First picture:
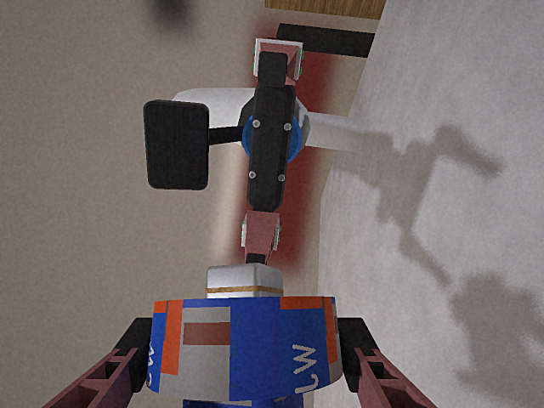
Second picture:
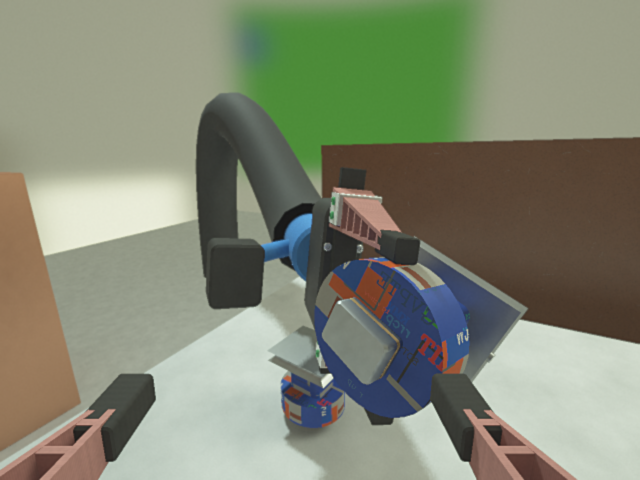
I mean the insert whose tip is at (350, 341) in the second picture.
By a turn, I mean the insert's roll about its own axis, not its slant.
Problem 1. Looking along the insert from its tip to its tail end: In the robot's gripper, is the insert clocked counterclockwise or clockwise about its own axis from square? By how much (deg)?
19.9 deg clockwise

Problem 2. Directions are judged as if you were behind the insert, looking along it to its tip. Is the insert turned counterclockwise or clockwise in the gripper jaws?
Counterclockwise

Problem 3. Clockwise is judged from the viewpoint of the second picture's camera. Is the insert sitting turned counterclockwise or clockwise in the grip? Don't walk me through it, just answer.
Clockwise

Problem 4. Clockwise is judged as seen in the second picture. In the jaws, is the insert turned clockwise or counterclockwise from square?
Clockwise
